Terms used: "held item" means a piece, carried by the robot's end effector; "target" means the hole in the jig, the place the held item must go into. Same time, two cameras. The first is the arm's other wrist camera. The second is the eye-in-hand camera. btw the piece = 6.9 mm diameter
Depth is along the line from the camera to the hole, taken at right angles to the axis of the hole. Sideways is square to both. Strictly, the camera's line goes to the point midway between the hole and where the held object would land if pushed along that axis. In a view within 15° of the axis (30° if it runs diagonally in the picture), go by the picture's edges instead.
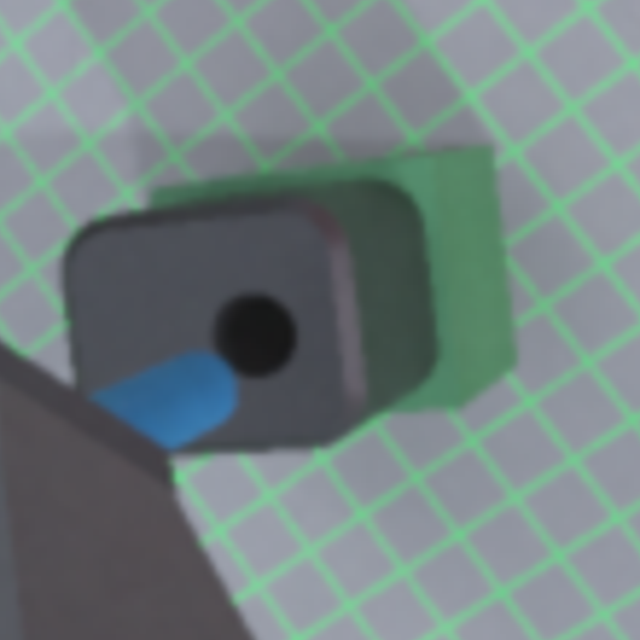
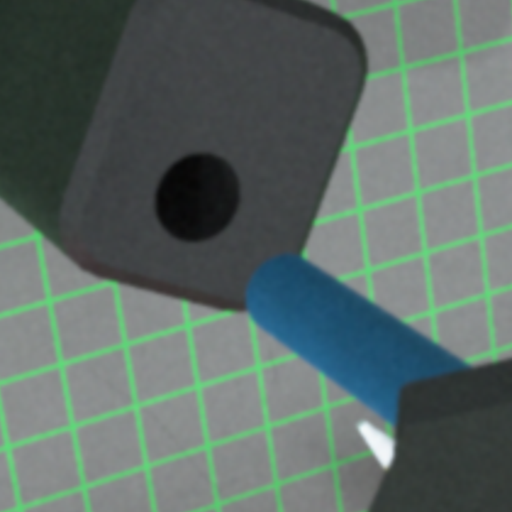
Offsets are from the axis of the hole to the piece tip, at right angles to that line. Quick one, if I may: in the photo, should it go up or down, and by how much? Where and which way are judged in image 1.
Up, 3 mm
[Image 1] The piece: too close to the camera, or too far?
Too close
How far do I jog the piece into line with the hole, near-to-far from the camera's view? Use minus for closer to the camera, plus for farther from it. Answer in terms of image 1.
+1 mm
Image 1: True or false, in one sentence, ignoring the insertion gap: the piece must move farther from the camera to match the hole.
True, it must move farther from the camera.
